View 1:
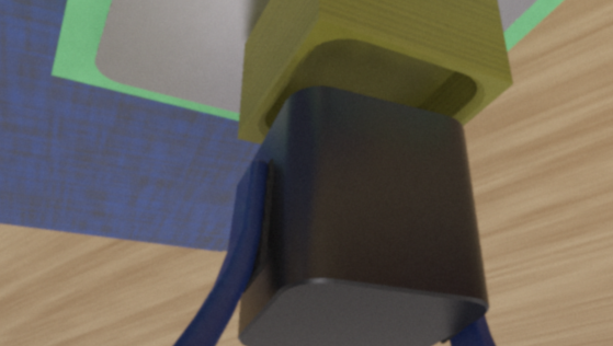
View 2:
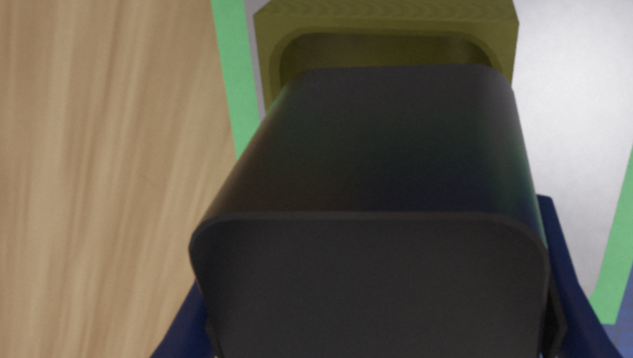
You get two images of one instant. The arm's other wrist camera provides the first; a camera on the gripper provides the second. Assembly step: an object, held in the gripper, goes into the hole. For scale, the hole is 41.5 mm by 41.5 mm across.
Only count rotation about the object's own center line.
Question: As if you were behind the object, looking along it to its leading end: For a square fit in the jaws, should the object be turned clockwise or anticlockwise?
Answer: clockwise
